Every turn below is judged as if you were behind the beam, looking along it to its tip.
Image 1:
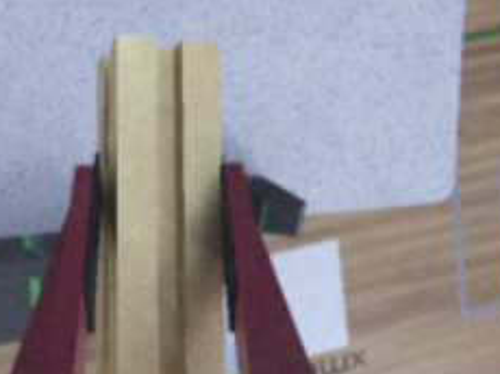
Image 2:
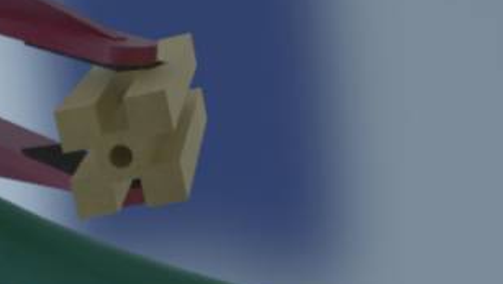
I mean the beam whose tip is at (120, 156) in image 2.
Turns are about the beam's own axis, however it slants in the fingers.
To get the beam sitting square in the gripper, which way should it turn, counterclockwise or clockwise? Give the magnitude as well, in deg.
counterclockwise, 15.7°
